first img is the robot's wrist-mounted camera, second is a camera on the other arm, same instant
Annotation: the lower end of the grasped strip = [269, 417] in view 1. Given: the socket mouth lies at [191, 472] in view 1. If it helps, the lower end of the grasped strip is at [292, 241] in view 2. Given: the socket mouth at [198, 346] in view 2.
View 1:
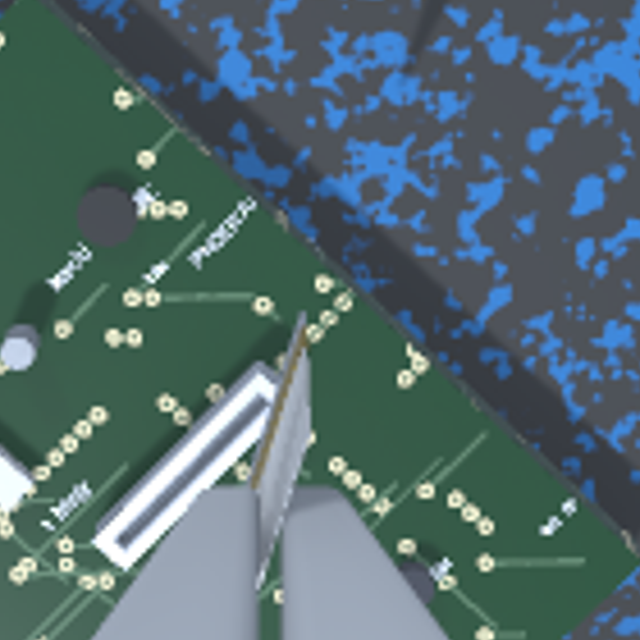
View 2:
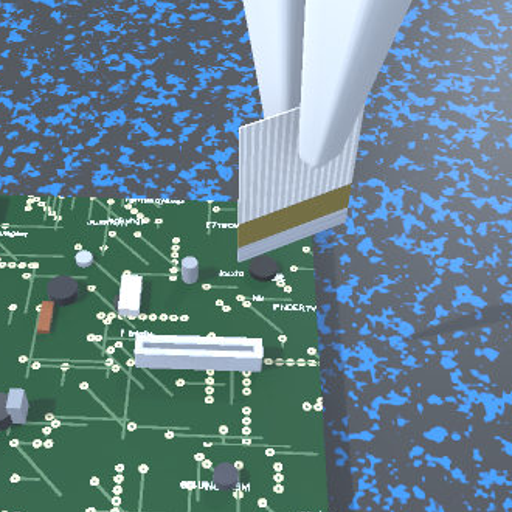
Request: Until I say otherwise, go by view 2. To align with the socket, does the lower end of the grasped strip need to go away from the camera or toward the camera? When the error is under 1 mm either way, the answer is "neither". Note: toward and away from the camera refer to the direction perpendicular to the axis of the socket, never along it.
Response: Toward

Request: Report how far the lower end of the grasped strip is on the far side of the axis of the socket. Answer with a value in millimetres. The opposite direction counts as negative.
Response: 4.9

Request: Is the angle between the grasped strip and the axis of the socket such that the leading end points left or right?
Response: Right
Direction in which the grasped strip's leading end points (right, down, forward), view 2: [0.04, 0.58, 0.81]
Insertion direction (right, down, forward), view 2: [0.01, 0.61, 0.79]
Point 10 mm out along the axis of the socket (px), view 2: [198, 316]
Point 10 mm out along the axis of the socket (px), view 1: [187, 504]

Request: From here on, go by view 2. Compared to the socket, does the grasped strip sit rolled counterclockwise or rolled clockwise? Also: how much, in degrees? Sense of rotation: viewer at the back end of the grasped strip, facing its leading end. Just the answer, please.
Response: Counterclockwise, 26 deg
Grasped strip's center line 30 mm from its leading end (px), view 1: [269, 550]

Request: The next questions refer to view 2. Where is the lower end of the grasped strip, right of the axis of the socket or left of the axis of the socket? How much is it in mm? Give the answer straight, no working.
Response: Right, 16.2 mm

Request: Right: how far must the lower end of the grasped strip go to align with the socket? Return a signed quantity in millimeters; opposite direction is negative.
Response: -16.2
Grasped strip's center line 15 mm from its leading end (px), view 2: [297, 182]
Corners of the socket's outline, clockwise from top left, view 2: [143, 341], [253, 345], [253, 350], [143, 346]
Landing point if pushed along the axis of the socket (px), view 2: [279, 332]

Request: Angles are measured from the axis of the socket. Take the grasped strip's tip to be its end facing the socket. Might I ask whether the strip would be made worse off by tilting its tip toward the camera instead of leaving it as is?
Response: No

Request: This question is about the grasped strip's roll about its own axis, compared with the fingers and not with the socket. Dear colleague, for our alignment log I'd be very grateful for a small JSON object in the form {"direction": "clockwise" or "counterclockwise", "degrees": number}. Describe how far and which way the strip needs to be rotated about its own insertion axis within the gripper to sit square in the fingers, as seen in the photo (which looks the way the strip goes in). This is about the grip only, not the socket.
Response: {"direction": "counterclockwise", "degrees": 17}

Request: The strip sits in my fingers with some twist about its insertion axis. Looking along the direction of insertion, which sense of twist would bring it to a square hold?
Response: Counterclockwise
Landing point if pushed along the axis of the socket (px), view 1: [270, 337]

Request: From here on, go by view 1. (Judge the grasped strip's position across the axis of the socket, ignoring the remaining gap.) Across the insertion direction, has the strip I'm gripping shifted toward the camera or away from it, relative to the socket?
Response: It has shifted toward the camera.
